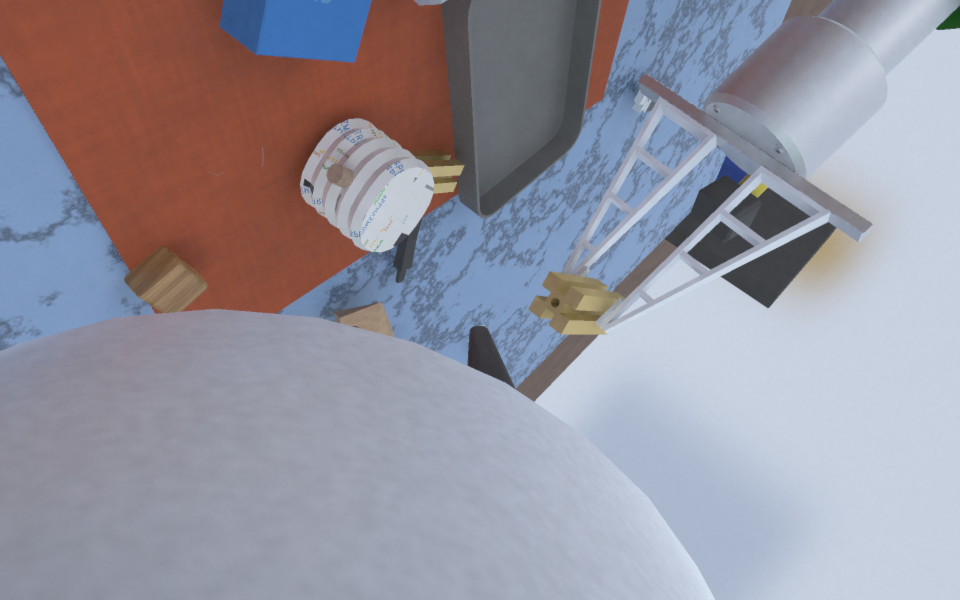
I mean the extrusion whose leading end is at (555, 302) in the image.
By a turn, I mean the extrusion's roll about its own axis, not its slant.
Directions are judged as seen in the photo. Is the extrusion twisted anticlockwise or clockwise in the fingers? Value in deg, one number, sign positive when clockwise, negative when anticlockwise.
-8

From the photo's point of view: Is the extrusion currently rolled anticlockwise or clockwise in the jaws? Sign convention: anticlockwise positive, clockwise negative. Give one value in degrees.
8

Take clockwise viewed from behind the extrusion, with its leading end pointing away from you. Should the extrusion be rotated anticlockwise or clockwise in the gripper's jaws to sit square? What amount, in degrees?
anticlockwise, 8°

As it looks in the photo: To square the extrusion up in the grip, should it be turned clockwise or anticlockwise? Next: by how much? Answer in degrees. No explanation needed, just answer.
clockwise, 8°
